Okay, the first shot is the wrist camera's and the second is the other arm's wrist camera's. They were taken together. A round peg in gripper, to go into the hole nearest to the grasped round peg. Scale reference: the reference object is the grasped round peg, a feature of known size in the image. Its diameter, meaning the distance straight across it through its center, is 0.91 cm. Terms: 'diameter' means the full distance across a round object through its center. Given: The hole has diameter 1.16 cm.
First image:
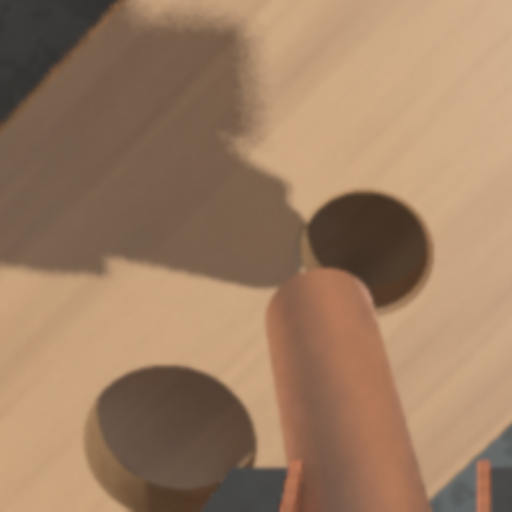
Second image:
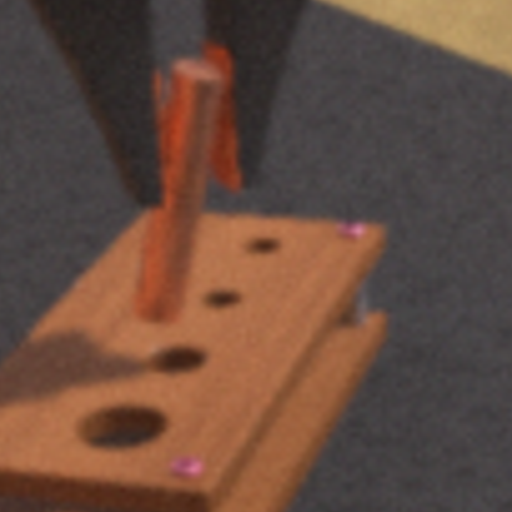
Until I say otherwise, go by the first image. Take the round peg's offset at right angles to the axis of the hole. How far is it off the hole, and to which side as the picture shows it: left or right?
2.8 mm to the left

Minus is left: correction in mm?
2.8 mm

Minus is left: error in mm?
-2.8 mm

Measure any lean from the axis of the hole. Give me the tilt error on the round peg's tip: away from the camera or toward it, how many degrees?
Toward the camera, 3°

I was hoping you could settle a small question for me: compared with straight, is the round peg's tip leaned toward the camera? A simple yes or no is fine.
Yes

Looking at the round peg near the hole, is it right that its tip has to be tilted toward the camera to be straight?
No

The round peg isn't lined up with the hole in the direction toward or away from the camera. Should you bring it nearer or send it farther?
Nearer

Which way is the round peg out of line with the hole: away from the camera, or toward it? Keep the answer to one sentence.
It is out of line away from the camera.

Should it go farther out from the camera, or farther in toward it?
Farther in toward the camera, 1.5 mm.

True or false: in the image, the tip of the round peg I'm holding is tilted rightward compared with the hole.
False
